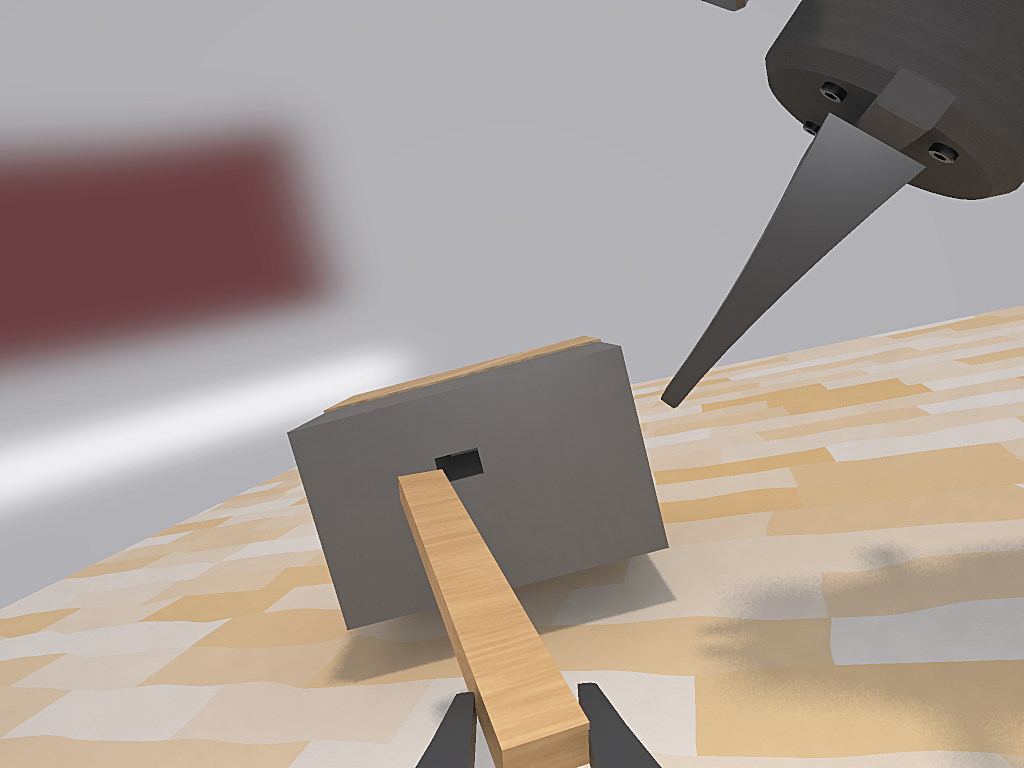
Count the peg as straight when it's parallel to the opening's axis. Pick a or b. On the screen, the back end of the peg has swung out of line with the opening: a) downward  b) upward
a

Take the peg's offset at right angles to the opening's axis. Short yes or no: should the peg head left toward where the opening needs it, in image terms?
No

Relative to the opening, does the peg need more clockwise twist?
No.

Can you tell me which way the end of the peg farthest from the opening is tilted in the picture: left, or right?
Right
